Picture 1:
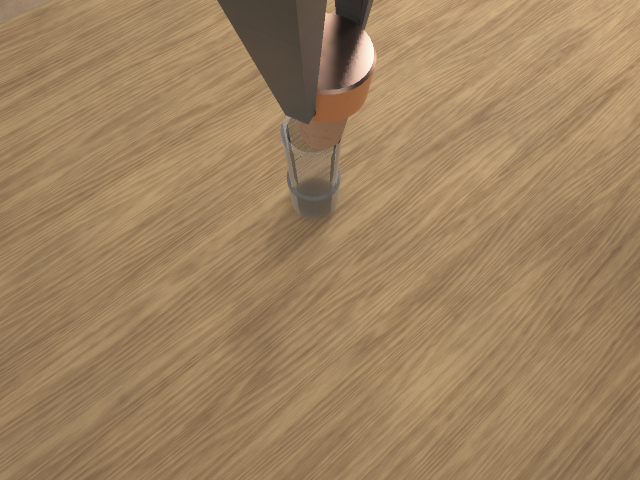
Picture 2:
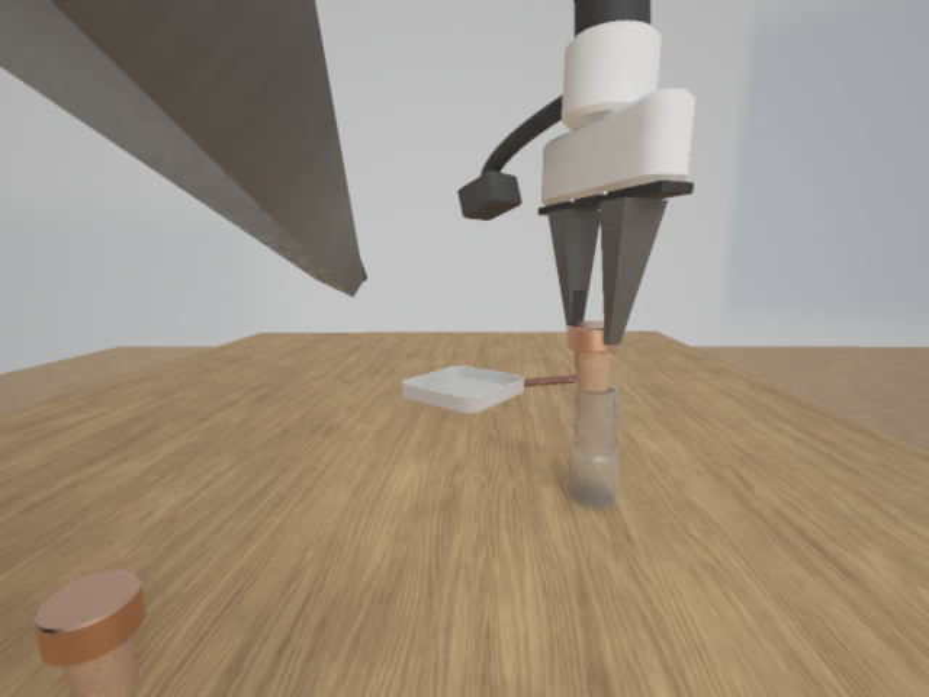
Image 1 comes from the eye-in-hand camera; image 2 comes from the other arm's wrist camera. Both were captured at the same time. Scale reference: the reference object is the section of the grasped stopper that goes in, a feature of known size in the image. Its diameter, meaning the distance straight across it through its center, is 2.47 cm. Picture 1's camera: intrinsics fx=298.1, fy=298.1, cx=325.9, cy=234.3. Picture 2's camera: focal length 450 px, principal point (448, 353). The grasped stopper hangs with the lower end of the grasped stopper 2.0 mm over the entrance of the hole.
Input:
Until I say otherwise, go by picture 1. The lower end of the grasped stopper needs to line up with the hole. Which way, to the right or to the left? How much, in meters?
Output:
Left, 0.005 m
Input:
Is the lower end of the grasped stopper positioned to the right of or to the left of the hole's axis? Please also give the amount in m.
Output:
Right, 0.005 m
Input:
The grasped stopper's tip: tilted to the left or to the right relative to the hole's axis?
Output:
Left
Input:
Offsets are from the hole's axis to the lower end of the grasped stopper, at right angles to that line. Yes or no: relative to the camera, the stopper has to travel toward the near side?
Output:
No
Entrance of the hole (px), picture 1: (311, 130)
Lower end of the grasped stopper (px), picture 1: (321, 130)
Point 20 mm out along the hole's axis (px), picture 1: (310, 100)
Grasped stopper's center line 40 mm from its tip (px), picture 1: (325, 61)
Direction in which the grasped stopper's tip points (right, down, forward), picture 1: [-0.05, 0.27, 0.96]
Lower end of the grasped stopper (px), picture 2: (592, 387)
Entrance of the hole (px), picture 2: (597, 388)
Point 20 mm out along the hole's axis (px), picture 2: (598, 361)
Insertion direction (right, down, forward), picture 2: [0.02, 0.98, 0.20]
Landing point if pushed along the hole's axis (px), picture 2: (592, 389)
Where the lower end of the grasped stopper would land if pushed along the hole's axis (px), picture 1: (321, 132)
